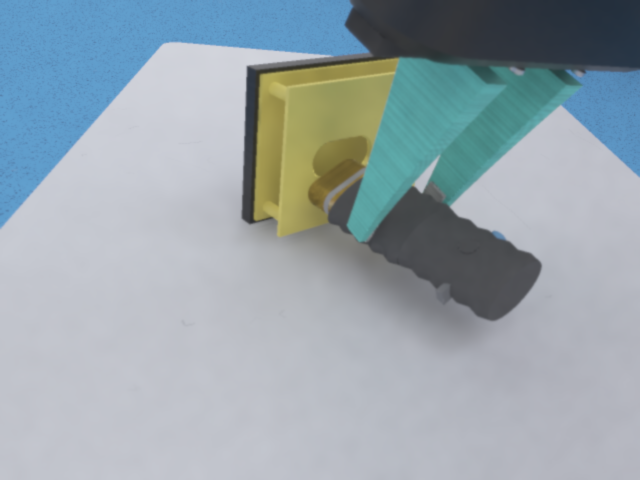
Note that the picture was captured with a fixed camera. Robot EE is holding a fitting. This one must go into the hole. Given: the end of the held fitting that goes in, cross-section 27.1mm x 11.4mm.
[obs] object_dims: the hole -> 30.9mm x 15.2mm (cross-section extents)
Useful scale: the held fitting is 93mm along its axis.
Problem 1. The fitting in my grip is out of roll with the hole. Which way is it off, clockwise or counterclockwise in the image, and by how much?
Counterclockwise, by 23°.
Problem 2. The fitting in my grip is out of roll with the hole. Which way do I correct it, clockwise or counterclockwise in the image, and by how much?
Clockwise, by 23°.
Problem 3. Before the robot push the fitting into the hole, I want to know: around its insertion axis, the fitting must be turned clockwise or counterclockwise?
Clockwise
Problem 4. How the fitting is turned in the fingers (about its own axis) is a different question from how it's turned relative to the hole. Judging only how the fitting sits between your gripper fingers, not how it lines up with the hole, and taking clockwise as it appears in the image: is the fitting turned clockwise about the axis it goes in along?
No
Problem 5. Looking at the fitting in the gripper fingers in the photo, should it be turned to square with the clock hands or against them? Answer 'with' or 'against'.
with
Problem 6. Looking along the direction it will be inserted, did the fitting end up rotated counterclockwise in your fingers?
Yes
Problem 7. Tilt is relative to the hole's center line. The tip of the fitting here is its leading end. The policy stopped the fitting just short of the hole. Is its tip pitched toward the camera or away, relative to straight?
Its tip is pitched toward the camera.
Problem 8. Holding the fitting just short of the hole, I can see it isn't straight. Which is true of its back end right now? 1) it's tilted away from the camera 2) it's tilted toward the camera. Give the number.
1
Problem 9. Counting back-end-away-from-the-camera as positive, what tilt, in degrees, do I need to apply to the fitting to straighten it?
-2 degrees
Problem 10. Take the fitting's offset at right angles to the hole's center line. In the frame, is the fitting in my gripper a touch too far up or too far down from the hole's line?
down
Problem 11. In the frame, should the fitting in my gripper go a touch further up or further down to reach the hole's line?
up
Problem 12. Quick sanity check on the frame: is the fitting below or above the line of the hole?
Below
